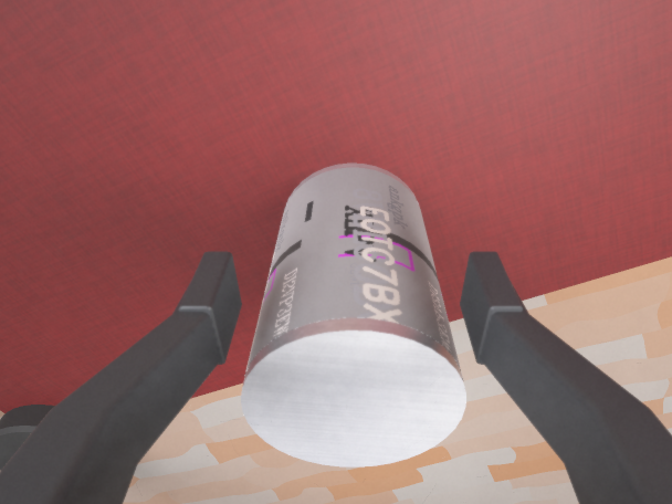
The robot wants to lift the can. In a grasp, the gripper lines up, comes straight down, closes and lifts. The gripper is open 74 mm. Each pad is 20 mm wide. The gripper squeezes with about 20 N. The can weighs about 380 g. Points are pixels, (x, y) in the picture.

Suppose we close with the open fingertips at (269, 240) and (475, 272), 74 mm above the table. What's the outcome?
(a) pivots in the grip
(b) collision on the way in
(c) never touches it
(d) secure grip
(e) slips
e
